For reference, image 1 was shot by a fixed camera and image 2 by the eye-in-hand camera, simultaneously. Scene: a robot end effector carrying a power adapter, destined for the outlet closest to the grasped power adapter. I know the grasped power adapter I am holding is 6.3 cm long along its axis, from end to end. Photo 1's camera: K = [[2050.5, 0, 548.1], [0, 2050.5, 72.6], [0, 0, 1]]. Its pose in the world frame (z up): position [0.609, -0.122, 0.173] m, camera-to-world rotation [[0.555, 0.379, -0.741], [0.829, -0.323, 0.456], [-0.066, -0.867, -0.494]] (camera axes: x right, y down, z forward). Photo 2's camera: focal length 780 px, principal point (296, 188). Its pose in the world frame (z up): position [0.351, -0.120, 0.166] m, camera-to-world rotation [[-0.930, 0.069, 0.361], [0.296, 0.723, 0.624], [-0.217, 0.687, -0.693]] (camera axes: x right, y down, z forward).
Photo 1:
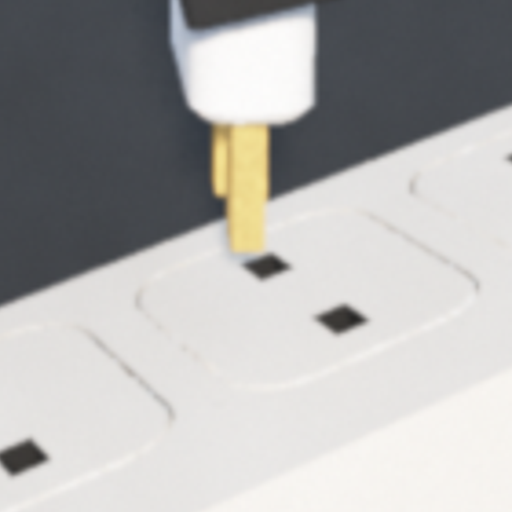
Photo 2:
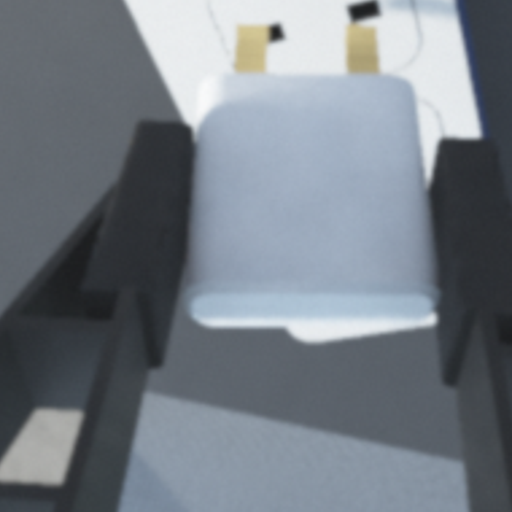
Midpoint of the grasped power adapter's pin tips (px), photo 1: (237, 216)
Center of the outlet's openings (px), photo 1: (302, 291)
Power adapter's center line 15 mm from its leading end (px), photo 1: (238, 101)
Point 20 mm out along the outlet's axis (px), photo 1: (270, 151)
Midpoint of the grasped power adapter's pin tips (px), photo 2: (306, 29)
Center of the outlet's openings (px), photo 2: (315, 22)
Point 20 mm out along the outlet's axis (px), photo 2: (312, 72)
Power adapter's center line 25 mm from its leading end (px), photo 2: (308, 124)
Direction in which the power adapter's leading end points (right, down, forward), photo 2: [-0.01, -0.82, 0.57]
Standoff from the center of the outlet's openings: 13.2 mm
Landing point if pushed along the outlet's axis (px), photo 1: (259, 309)
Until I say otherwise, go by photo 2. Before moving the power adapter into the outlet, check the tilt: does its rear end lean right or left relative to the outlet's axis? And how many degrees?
4 deg right
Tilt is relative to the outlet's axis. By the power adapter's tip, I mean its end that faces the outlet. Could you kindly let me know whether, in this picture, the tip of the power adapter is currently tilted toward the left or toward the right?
The tip is tilted toward the left.
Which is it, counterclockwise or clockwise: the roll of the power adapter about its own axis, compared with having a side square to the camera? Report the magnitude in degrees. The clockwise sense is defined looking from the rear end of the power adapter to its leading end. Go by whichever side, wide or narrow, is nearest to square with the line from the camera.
3 deg clockwise
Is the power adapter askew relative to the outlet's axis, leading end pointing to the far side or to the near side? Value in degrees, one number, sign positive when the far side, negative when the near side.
-13
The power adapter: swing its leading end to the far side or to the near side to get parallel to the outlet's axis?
Far side
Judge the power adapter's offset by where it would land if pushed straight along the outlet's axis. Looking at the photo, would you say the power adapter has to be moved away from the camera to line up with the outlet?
Yes
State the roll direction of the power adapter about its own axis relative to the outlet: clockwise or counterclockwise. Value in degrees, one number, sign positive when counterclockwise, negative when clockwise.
-19
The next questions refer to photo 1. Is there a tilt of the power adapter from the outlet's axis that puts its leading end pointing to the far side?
No
